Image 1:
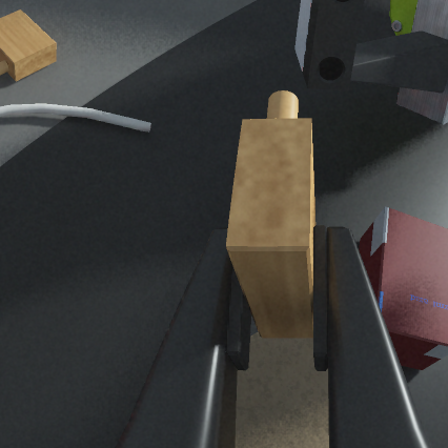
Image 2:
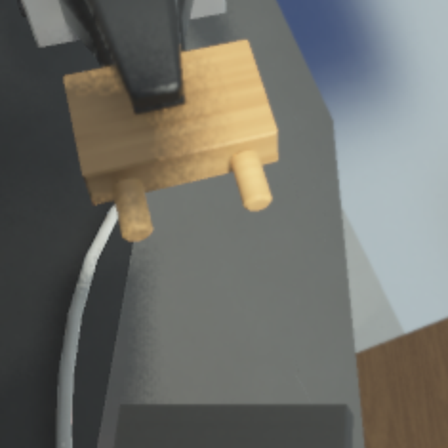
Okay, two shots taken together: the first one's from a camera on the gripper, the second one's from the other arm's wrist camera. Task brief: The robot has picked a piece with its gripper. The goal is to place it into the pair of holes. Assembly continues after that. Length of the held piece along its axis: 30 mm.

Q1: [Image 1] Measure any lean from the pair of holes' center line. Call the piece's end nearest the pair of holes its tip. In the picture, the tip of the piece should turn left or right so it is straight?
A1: left
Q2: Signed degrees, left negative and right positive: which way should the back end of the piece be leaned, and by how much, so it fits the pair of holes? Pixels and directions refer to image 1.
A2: +14°
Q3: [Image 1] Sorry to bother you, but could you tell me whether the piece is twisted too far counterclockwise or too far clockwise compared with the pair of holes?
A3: Counterclockwise
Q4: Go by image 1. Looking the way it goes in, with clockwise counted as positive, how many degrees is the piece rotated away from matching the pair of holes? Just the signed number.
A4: -10
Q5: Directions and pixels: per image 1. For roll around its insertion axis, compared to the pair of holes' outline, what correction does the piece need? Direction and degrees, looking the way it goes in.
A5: Clockwise 10°
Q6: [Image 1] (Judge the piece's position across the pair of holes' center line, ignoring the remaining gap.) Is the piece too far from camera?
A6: Yes
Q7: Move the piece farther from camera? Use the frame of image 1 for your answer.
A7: No
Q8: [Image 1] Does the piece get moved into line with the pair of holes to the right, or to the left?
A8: right
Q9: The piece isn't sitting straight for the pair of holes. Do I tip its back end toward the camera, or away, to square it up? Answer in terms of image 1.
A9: Toward
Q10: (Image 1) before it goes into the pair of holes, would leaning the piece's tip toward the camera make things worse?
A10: yes
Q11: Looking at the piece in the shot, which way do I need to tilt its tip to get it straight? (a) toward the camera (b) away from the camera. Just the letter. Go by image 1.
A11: b
